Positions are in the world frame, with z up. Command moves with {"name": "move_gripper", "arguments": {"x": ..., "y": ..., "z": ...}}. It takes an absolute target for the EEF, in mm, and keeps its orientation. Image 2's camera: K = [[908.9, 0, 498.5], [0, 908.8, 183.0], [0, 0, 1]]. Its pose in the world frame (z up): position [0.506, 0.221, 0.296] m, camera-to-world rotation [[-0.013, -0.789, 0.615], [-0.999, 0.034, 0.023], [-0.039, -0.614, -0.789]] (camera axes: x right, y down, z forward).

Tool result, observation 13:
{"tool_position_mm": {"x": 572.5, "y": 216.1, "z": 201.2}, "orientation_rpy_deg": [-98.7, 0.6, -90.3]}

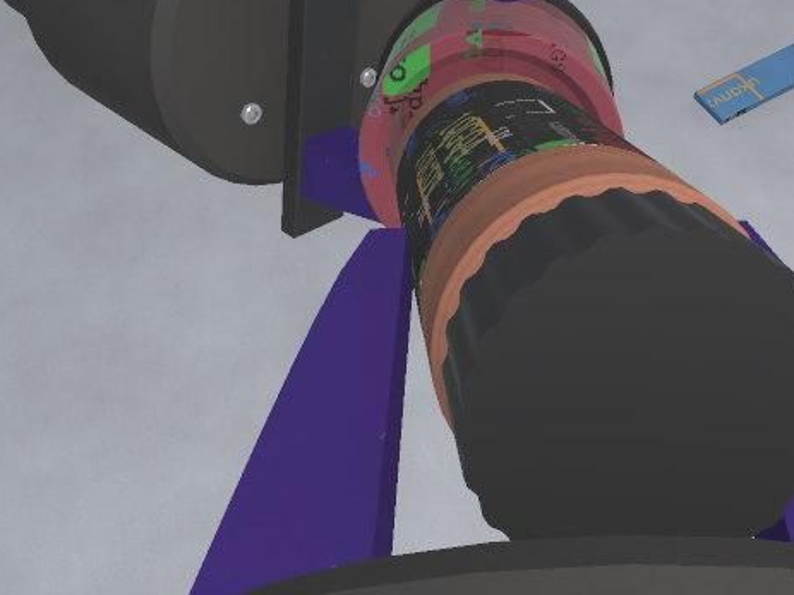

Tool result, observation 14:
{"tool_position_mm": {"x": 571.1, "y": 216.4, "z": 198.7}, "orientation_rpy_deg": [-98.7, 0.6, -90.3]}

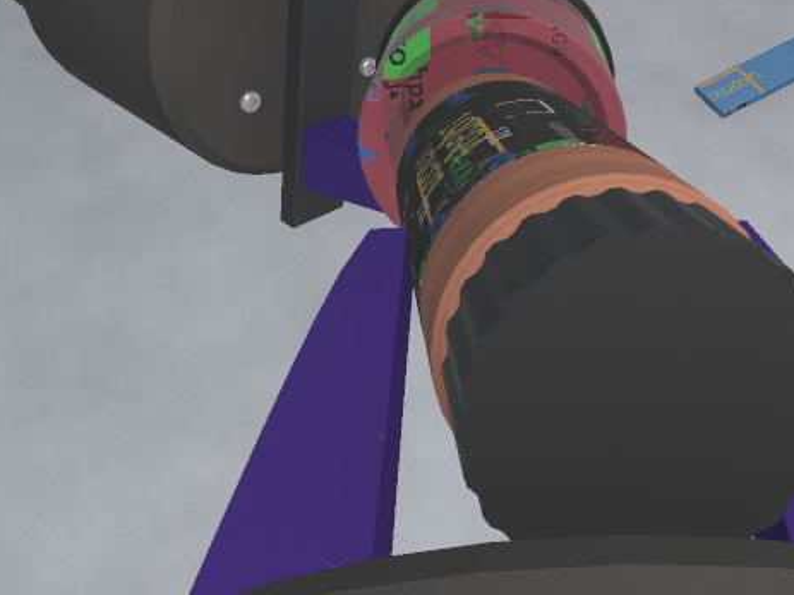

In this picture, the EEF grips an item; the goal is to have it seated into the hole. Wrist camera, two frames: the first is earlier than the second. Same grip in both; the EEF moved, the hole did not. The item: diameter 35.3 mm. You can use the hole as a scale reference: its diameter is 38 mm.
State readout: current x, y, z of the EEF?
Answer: {"x": 571.1, "y": 216.4, "z": 198.7}
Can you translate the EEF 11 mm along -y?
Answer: {"name": "move_gripper", "arguments": {"x": 571.1, "y": 205.4, "z": 198.7}}
